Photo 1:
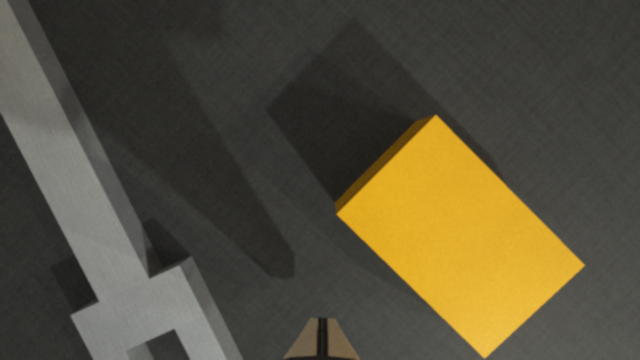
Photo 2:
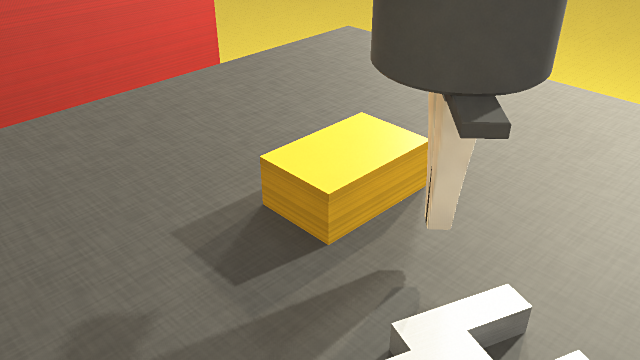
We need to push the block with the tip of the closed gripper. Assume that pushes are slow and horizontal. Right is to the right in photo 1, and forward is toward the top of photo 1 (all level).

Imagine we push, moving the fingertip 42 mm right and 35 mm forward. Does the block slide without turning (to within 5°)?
Yes
